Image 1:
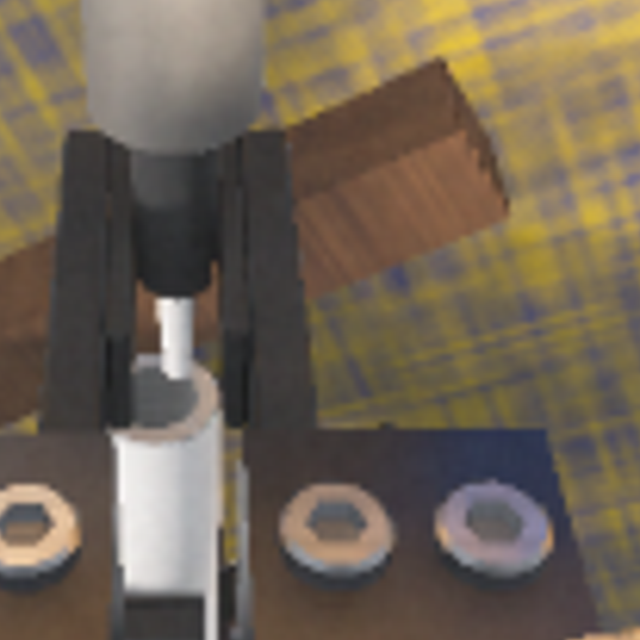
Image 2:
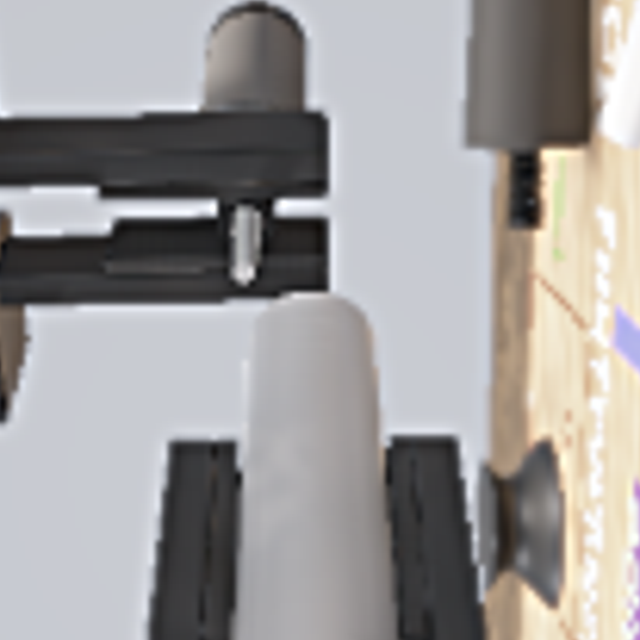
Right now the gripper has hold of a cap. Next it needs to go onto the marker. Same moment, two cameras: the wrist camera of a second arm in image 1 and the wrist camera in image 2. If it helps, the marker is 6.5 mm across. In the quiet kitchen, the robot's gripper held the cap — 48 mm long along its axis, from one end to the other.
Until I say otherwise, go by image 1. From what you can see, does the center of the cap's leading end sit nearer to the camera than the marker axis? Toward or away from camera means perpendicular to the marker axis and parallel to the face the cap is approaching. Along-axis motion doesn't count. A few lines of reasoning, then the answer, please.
Image 1: leading end at [154, 396], marker at [177, 369]
Image 2: leading end at [311, 344], marker at [244, 272]
Let g be the gap along the axis, d the offset away from image 1's camera, and s the offset to the right in image 1
s ≈ -1.9 mm
In image 1 it looks 2.3 mm out along the axis: 0.71 g - 0.71 d - 0.01 s = 2.3
In image 2 it looks 6.4 mm across the axis (right is positive): 1.0 d - 0.08 s = 6.4
Solving: g = 9.5 mm, d = 6.2 mm
Final answer: no
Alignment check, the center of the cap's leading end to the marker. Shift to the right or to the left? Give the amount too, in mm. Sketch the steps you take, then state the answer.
Leading end at [154, 396], marker at [177, 369]
Gap along the axis ≈ 9.5 mm
Pushed straight on, it lands at [152, 316]
Its miss has a component of 23.9 px to the left
Scale that way ≈ 12.27 px/mm
Offset = 23.9 / 12.27 = 1.9 mm
Final answer: right, 1.9 mm
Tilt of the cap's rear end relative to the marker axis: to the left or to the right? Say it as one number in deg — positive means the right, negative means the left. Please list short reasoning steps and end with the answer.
Leading end at [154, 396]
20 mm back along its center line: [158, 544]
If it were straight, that would be at [158, 544]
The difference has a component of 0.0 px to the left
At about 10.48 px/mm, that's 0.0 / 10.48 = 0.0 mm
Its rear end leans asin(0.0 / 20) = 0° that way
Final answer: 0
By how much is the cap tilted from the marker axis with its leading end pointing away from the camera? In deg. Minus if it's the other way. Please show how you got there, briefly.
Leading end at [154, 396]
20 mm back along its center line: [158, 544]
If it were straight, that would be at [158, 544]
The difference has a component of 0.0 px further from the camera
At about 8.47 px/mm, that's 0.0 / 8.47 = 0.0 mm
Its rear end leans asin(0.0 / 20) = 0° that way
Final answer: 0
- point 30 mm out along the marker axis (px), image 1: [180, 602]
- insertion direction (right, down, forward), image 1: [-0.03, -0.80, -0.60]
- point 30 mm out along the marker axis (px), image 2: [232, 465]
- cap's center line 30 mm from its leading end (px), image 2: [314, 565]
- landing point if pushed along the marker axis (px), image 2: [310, 290]
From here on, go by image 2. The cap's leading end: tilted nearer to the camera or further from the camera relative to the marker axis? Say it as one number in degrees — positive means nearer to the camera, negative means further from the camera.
0
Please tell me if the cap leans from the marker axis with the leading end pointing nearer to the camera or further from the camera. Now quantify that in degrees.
0°
